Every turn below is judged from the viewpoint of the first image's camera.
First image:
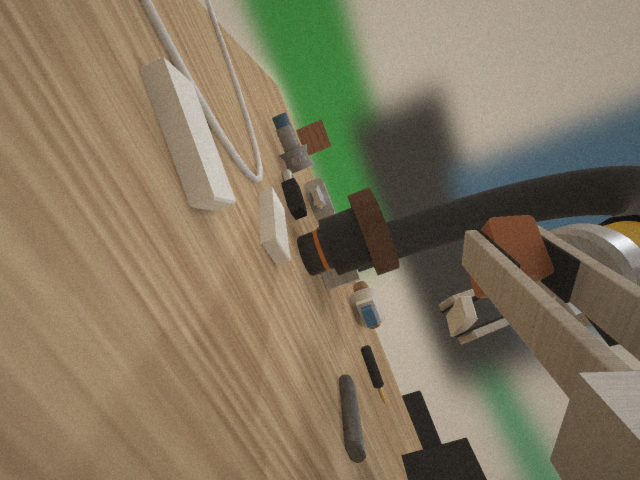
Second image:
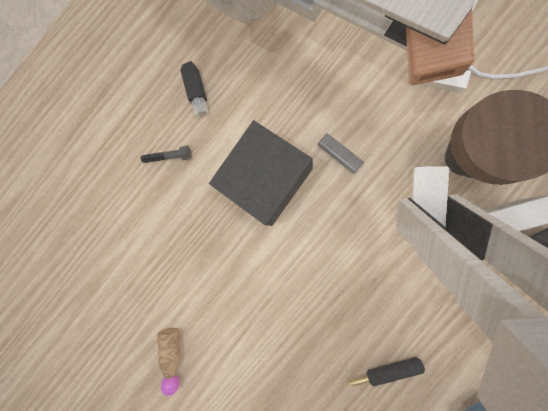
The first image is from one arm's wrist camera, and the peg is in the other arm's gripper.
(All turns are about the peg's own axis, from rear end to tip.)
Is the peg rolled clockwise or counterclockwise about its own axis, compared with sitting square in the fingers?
clockwise
